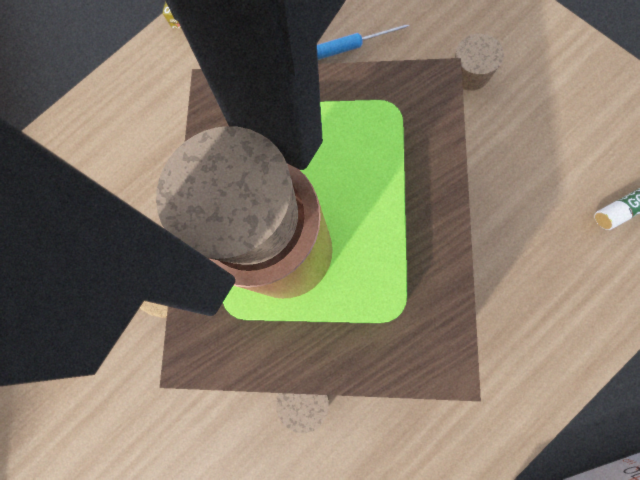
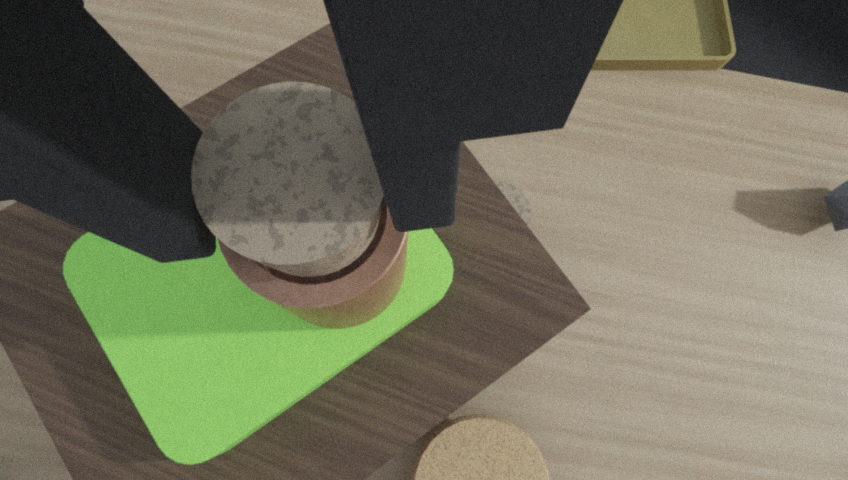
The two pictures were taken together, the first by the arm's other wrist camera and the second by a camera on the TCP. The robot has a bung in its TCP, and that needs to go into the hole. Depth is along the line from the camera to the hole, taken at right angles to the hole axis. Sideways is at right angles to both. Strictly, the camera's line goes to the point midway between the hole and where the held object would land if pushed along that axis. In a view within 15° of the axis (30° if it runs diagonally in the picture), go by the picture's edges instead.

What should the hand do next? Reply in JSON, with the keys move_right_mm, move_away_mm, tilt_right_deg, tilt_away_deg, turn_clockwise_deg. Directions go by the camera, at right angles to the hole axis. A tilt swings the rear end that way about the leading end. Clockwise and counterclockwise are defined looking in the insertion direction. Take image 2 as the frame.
{"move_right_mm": 0.1, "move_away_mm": 0.1, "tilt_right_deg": 0, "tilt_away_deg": 0, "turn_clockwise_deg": 0}
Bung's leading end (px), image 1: (249, 216)
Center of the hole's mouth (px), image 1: (251, 217)
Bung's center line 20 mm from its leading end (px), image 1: (226, 194)
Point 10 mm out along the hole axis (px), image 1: (241, 208)
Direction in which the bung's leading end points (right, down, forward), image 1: [0.10, 0.21, 0.97]
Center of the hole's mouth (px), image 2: (312, 210)
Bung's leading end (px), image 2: (311, 208)
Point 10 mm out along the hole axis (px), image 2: (304, 195)
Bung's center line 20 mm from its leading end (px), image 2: (293, 175)
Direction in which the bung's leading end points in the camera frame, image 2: [-0.04, 0.24, 0.97]
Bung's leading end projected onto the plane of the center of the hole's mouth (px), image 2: (312, 211)
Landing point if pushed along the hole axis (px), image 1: (251, 217)
